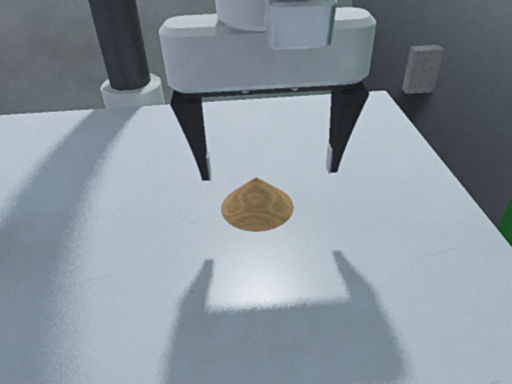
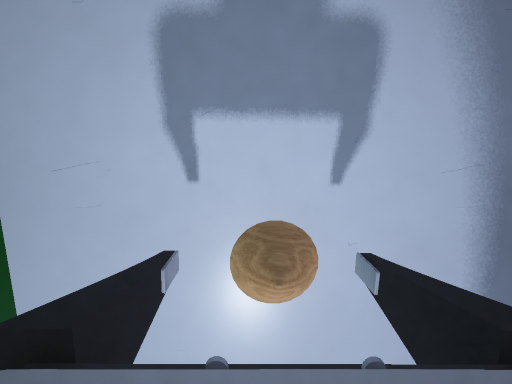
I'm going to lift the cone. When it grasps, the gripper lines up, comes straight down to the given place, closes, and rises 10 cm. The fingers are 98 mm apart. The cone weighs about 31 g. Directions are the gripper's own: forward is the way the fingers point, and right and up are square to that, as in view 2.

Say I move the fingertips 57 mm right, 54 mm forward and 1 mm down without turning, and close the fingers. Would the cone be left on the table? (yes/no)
yes

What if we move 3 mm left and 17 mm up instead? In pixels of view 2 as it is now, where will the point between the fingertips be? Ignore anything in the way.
(263, 231)

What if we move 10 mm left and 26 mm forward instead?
(249, 243)

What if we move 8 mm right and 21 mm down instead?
(281, 296)

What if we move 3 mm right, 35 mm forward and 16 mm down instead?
(267, 261)

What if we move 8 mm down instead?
(267, 275)

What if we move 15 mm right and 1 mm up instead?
(295, 260)

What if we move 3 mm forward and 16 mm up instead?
(268, 232)

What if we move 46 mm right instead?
(349, 262)
